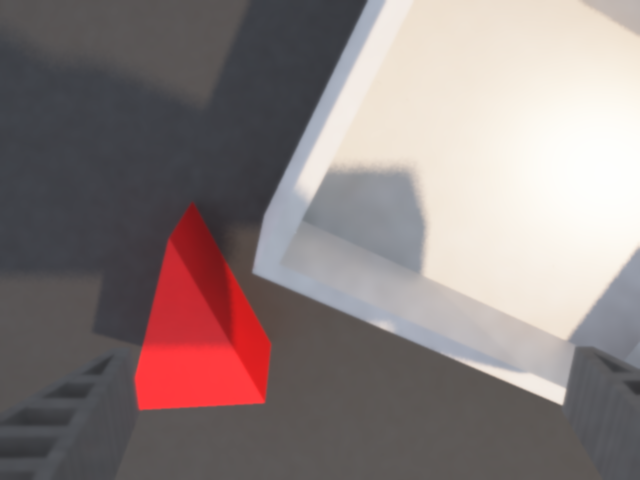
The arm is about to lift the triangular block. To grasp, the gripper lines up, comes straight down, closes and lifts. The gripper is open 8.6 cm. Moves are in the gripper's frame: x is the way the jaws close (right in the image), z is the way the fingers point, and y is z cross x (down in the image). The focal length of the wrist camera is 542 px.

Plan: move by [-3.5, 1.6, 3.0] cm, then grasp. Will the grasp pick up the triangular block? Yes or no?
Yes

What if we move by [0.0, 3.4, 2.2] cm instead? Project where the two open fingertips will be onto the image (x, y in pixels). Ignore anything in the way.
[175, 438] and [506, 435]

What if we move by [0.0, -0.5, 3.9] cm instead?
[176, 271] and [505, 271]

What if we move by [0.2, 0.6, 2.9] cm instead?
[180, 328] and [521, 327]

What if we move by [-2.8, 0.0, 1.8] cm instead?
[33, 333] and [414, 332]

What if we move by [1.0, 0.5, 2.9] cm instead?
[213, 327] and [553, 326]
